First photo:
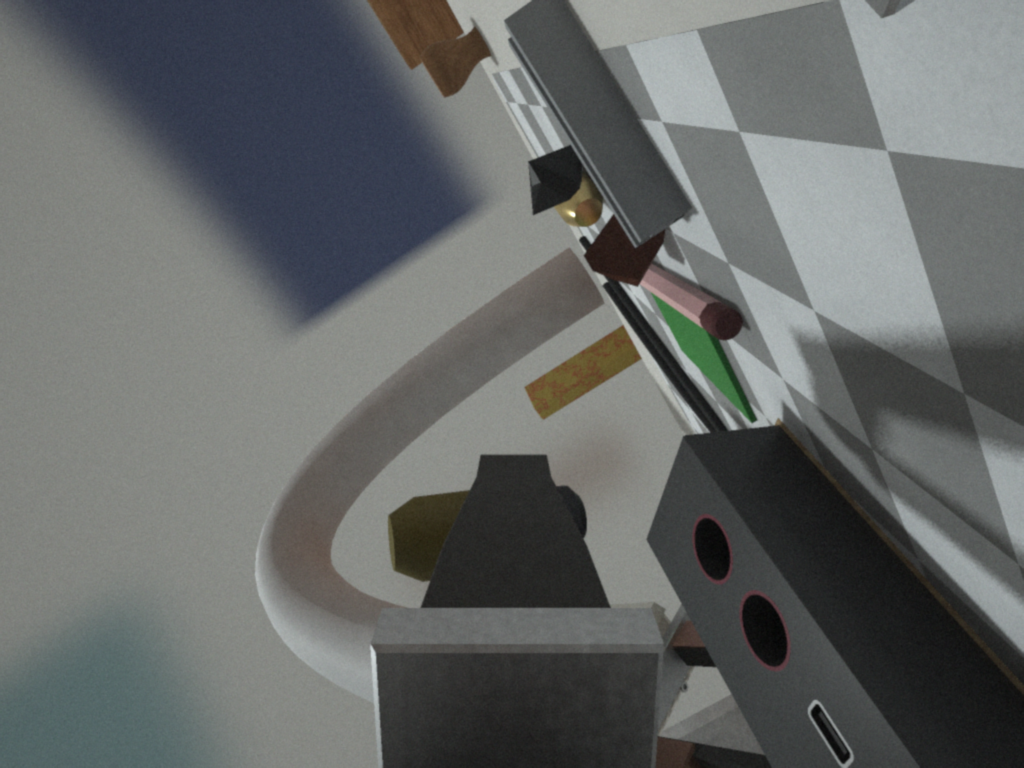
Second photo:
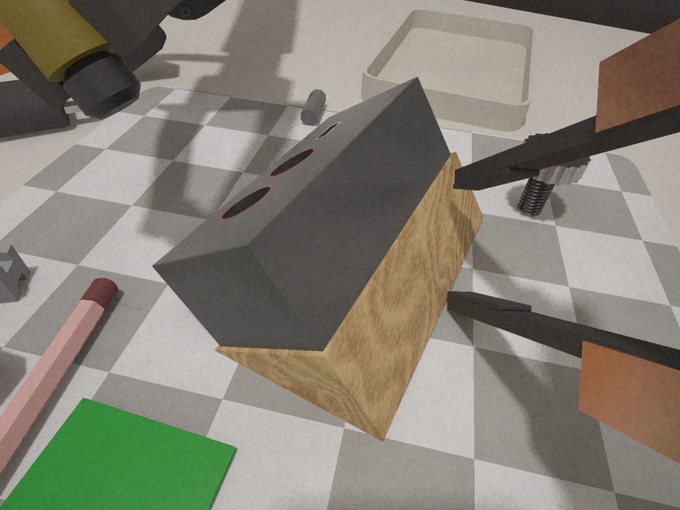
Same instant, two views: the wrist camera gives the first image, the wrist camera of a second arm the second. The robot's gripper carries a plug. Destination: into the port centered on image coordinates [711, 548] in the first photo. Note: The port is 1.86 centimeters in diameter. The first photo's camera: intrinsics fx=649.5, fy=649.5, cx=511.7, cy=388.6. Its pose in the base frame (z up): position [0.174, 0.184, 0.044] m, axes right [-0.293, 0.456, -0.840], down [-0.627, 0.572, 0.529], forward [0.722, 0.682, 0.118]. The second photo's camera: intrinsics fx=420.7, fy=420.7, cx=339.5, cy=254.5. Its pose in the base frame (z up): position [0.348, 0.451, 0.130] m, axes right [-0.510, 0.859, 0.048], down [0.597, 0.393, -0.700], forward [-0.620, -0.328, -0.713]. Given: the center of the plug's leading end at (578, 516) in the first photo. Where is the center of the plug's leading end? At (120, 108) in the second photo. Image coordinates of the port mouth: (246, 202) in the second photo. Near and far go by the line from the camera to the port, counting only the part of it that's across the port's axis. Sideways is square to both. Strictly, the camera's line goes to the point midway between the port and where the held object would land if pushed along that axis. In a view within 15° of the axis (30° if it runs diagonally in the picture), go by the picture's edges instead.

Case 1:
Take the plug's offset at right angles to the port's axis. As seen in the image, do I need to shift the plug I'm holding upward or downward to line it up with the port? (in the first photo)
downward
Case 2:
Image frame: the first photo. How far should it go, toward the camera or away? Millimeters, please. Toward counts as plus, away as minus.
-4.6 mm
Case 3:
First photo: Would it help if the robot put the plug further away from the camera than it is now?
Yes
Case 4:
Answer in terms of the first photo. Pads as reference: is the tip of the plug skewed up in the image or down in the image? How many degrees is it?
0.0°
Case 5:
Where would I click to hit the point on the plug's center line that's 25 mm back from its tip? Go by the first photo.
(492, 528)
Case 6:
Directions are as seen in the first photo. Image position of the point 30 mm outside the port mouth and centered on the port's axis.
(621, 563)
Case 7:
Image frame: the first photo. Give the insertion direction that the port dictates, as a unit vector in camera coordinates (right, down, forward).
[0.96, -0.08, 0.28]
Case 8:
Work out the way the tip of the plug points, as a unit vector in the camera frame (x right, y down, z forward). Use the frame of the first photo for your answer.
[0.96, -0.08, 0.28]
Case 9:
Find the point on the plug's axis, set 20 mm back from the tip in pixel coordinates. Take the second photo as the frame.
(70, 41)
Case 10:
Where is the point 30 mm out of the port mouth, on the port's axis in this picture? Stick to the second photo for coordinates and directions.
(189, 119)
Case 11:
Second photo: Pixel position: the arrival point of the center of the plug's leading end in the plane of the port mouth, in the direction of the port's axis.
(207, 224)
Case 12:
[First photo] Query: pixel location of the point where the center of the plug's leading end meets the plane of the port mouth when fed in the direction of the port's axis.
(709, 497)
